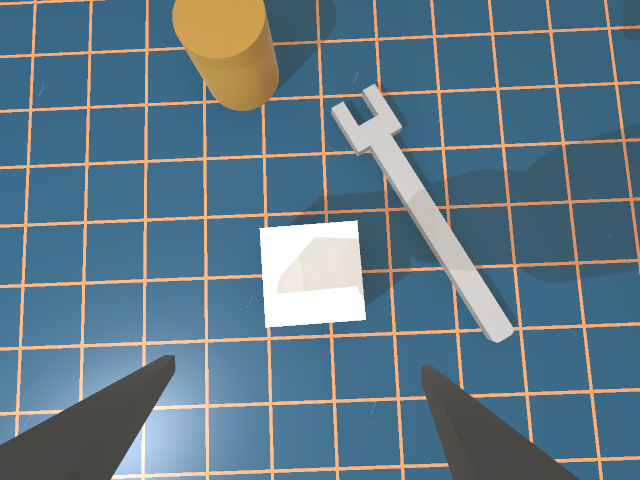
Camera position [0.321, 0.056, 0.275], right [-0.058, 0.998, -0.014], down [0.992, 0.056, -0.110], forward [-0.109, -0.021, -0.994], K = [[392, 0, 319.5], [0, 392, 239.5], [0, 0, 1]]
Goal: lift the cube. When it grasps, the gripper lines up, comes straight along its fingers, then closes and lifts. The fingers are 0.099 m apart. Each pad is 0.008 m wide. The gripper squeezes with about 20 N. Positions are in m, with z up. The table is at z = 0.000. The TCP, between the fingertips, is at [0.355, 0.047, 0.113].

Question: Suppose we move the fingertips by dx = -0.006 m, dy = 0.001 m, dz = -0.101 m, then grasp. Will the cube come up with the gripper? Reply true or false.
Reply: false

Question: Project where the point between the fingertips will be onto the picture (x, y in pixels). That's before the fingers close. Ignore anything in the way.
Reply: [310, 326]

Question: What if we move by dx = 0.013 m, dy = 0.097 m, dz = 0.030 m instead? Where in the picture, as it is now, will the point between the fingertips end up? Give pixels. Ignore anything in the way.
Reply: [592, 449]

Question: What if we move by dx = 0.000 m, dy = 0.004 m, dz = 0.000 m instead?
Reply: [307, 368]

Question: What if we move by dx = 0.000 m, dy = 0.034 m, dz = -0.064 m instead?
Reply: [365, 347]

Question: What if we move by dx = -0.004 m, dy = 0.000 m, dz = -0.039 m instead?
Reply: [303, 341]

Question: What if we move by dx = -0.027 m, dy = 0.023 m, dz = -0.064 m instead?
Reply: [348, 297]

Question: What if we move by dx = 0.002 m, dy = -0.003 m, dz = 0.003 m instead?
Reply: [289, 373]

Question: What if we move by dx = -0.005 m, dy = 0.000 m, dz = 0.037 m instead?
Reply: [290, 375]
